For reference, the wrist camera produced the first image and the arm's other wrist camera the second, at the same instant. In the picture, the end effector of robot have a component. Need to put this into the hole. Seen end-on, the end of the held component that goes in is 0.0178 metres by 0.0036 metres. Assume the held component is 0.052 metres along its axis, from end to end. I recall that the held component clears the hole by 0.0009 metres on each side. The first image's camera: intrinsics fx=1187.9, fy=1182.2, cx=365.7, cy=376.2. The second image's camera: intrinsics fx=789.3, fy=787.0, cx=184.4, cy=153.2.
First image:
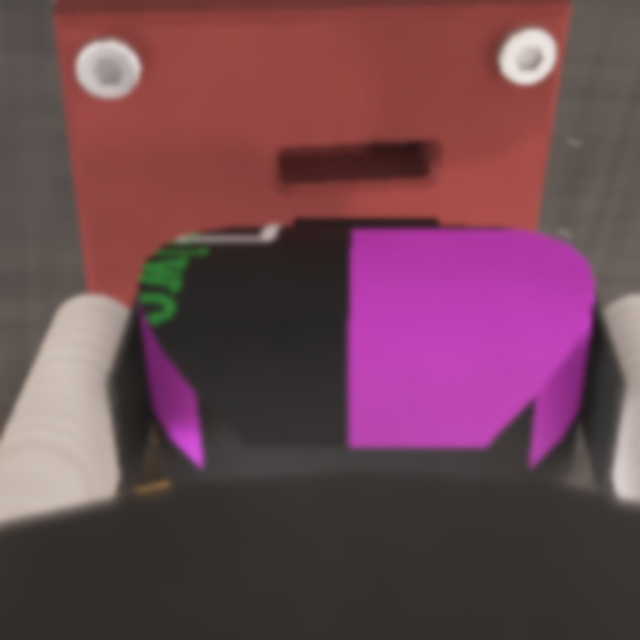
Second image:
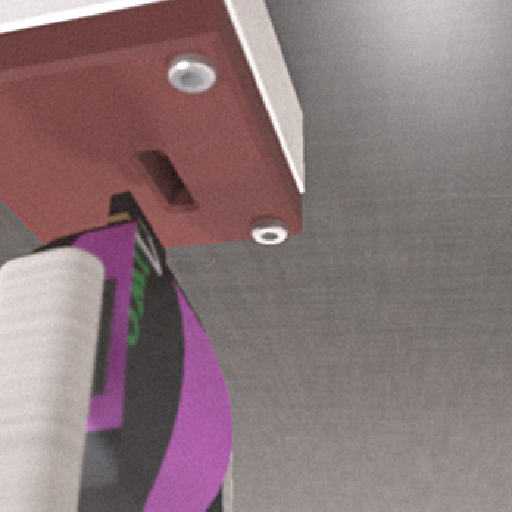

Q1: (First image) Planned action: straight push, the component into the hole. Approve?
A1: Not yet. Tilt the component's tail end 7.7° to the right and 8.7° further from the camera, pivoting on its tip. Roll it 2.0° clockwise, as seen from its tail end. Shift the component 1.5 mm to the right and 4.2 mm nearer to the camera. Then slide it straight in.

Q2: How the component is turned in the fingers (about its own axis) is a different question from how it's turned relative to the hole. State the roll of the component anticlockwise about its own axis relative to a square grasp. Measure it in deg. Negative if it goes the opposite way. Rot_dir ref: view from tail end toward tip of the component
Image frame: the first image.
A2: 0.0

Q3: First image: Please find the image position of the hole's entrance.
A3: (357, 166)

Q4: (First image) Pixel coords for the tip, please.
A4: (366, 229)

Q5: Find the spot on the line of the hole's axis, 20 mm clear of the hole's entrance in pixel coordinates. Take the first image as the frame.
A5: (386, 252)

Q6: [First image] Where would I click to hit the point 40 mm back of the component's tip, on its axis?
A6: (366, 412)

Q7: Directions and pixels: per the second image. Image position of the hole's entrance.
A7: (166, 183)

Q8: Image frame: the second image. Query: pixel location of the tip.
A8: (139, 222)

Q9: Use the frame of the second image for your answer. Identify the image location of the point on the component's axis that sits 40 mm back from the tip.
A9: (122, 434)

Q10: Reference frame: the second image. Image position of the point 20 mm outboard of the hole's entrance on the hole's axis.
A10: (157, 283)

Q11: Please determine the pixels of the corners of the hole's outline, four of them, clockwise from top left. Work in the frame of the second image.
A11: (133, 156), (162, 152), (196, 208), (170, 211)

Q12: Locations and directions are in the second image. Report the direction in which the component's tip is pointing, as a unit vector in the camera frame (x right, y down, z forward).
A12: [0.02, -0.70, 0.72]

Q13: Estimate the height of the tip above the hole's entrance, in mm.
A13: 7.8 mm

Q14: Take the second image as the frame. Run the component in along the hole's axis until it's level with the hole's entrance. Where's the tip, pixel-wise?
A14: (143, 186)

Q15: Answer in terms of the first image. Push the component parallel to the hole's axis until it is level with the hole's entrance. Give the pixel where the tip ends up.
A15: (355, 197)

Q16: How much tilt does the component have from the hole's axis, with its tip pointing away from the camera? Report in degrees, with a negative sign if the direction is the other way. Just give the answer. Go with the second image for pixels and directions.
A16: +11.6
